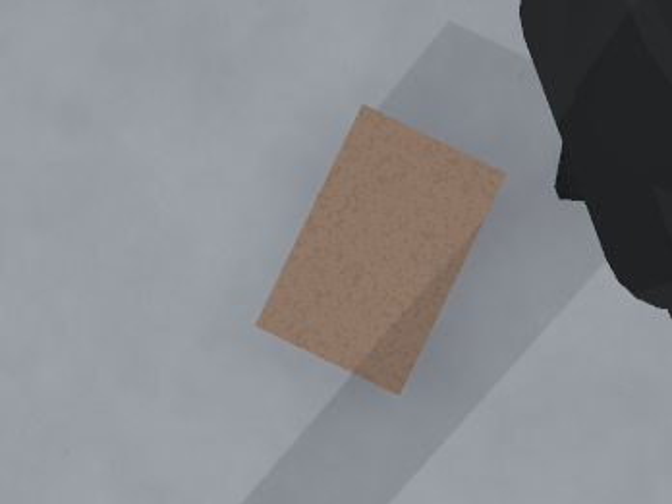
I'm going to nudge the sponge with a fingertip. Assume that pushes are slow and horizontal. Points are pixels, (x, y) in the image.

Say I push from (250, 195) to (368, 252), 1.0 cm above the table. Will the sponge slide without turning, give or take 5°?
Yes
